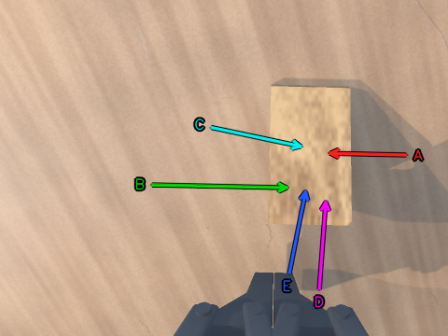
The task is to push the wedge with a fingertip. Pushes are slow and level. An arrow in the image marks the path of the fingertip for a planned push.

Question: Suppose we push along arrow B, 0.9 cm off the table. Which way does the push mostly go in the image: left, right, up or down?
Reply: right

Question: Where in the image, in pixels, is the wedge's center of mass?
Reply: (308, 162)

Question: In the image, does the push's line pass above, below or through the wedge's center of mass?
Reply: Below it

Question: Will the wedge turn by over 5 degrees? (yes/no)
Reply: yes
